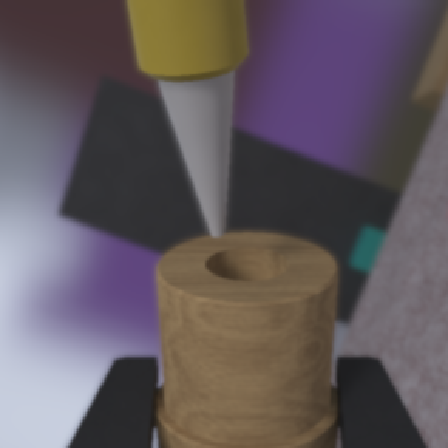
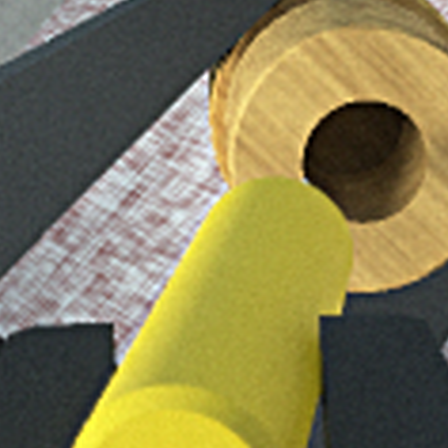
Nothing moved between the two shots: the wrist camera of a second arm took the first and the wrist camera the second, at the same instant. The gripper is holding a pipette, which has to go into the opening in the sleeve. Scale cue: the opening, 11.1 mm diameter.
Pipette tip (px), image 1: (217, 233)
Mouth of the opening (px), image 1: (247, 263)
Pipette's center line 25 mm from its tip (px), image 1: (187, 16)
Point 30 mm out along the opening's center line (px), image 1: (247, 15)
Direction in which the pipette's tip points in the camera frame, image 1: [0.10, 0.79, 0.60]
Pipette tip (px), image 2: (301, 189)
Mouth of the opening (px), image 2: (364, 162)
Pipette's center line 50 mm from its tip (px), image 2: (224, 377)
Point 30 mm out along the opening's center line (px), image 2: (400, 246)
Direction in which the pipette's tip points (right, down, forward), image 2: [0.16, -0.33, 0.93]
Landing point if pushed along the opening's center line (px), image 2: (297, 174)
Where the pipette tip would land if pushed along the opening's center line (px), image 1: (218, 278)

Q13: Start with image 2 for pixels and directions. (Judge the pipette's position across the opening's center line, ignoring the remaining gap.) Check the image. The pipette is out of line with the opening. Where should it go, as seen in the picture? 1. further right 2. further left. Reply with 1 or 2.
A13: 1

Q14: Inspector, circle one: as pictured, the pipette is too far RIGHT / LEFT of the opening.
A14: Left

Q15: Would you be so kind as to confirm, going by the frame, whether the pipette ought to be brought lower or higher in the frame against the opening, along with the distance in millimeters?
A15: Higher, 1.1 mm

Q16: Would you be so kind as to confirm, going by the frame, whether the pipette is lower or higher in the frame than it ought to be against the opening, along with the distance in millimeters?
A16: Lower, 1.1 mm

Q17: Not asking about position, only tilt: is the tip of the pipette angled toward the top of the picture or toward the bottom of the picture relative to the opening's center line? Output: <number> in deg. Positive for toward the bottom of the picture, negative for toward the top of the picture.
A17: -1

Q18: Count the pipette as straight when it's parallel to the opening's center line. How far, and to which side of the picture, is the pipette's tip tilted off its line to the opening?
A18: 9° to the right

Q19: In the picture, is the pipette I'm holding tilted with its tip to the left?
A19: No

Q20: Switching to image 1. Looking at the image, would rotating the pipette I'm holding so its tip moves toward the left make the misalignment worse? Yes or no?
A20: No

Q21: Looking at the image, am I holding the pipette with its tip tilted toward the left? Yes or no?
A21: No

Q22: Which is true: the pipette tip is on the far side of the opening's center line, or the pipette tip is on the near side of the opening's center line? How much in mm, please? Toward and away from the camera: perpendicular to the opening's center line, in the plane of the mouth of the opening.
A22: Near side, 4.8 mm
